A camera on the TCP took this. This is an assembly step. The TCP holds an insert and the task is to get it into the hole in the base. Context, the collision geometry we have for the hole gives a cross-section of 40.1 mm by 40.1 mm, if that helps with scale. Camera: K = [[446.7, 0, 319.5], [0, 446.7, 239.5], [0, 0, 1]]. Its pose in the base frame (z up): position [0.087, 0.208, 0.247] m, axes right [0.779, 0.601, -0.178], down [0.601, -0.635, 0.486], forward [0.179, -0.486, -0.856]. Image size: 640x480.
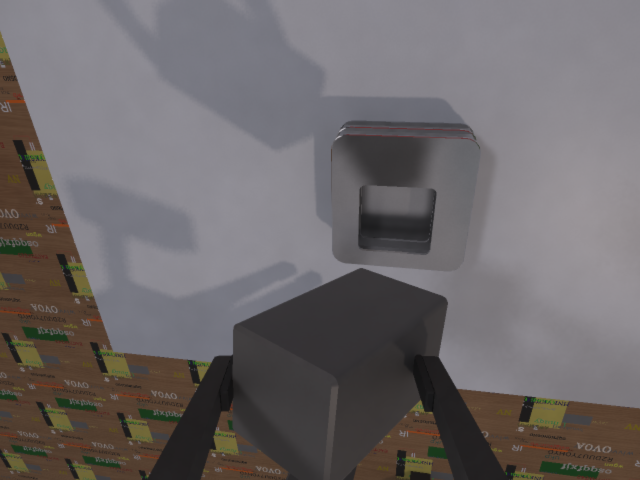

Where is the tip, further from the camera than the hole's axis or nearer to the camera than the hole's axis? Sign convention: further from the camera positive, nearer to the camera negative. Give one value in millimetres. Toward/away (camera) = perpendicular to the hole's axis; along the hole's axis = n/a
3
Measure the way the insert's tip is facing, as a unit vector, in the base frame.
[0.50, 0.15, -0.85]
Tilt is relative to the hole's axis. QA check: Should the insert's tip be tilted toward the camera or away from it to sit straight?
The tip should be tilted 13° toward the camera.
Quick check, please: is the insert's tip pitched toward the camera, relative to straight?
No
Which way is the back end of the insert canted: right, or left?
It's canted left.
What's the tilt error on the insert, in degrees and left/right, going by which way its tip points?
29° right
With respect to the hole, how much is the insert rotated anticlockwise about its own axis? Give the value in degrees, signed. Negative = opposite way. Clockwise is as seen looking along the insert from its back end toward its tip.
0
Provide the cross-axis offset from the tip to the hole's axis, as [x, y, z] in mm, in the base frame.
[-4.1, 0.4, 0.0]
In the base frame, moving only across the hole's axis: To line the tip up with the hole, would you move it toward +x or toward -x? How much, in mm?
-x, 4 mm
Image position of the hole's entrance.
(395, 221)
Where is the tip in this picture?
(395, 325)
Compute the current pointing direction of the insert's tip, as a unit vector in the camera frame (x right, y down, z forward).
[0.63, -0.21, 0.75]
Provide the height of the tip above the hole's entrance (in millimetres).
83 mm
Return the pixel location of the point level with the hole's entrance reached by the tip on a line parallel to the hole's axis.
(400, 226)
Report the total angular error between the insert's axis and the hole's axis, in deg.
31°
